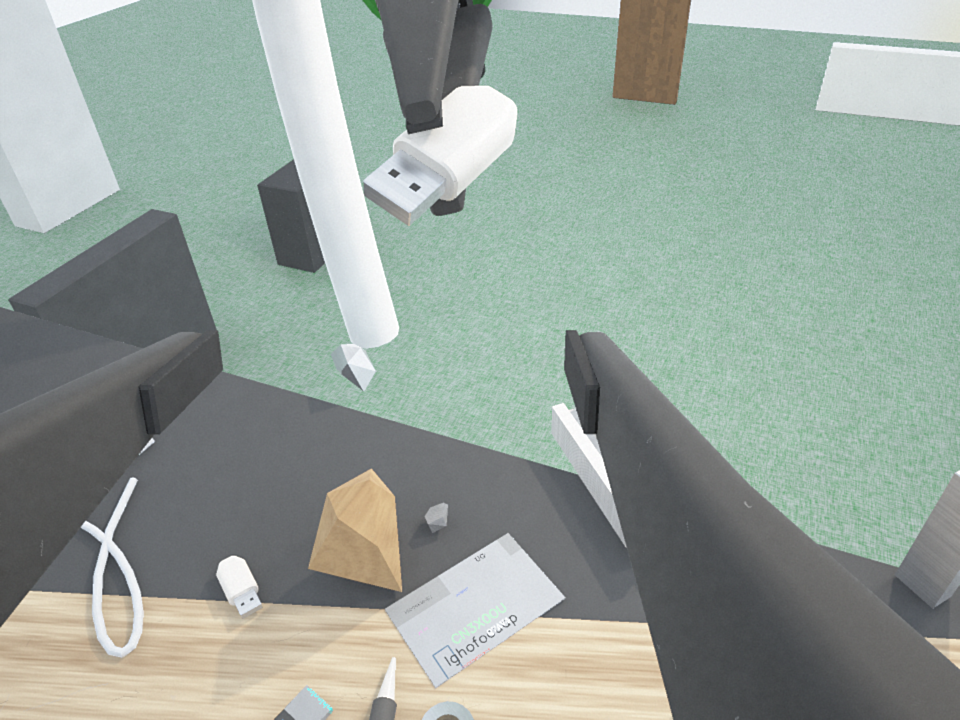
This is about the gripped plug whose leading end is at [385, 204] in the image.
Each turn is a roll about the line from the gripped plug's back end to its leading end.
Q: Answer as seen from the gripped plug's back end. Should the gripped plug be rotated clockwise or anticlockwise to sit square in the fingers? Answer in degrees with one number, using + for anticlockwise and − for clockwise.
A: -26
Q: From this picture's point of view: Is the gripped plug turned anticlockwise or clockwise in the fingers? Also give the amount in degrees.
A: 26° clockwise
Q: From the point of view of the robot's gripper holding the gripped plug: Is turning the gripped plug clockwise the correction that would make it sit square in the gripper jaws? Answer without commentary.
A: Yes
